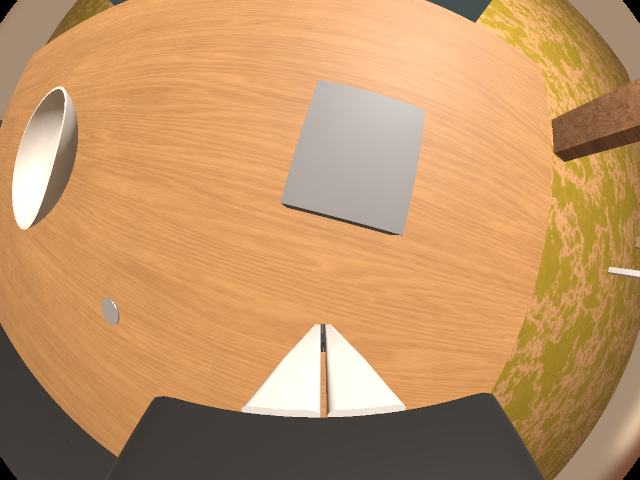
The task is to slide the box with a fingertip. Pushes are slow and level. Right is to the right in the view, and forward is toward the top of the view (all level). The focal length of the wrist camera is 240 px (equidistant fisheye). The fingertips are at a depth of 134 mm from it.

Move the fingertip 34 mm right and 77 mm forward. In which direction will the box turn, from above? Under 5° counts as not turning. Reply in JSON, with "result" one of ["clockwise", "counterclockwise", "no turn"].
{"result": "counterclockwise"}

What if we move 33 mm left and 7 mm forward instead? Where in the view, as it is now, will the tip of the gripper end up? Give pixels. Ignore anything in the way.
(266, 316)
